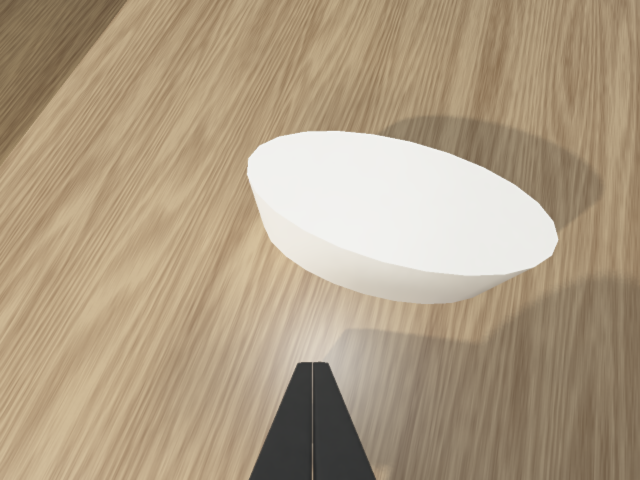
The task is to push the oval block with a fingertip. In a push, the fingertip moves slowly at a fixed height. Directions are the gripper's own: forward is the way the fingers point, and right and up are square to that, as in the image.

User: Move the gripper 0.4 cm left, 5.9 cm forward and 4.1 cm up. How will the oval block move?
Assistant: It slides, and turns clockwise by about 35° (seen from above).
